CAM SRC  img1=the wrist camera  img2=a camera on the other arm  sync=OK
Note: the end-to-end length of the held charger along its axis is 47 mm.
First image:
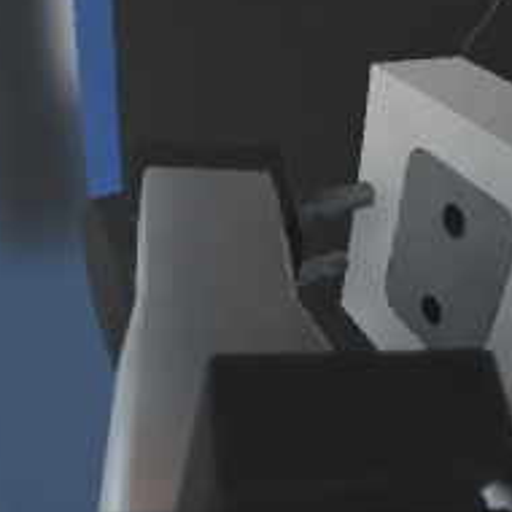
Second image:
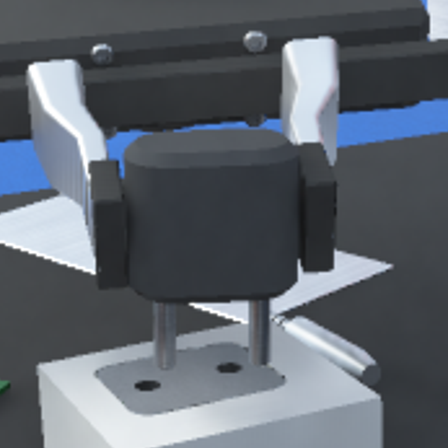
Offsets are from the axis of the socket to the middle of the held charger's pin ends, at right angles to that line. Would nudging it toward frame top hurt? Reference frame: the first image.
Yes
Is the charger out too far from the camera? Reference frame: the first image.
Yes
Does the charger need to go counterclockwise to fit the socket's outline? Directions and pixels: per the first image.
Yes
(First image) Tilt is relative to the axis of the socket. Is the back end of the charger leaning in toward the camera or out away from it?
away
